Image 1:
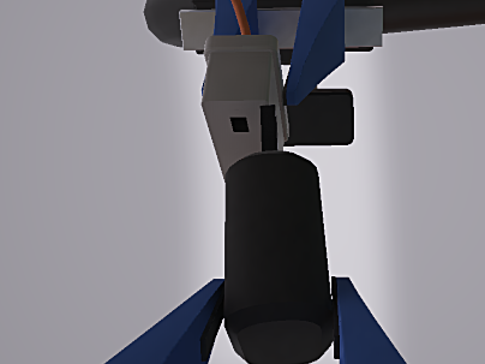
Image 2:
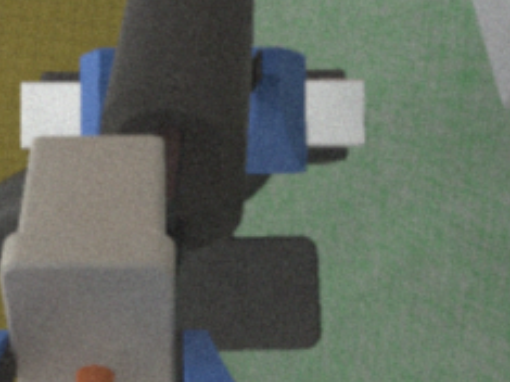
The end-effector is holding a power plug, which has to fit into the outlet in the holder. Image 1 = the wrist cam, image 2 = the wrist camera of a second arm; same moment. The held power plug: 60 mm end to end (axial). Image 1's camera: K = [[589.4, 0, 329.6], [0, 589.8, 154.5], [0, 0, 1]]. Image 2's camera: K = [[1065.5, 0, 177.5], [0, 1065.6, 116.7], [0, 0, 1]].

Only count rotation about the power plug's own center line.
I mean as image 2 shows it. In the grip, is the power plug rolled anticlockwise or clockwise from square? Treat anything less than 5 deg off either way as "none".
none
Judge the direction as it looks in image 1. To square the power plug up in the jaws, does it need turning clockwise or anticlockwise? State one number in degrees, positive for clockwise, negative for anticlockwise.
0
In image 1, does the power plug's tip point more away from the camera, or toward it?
away
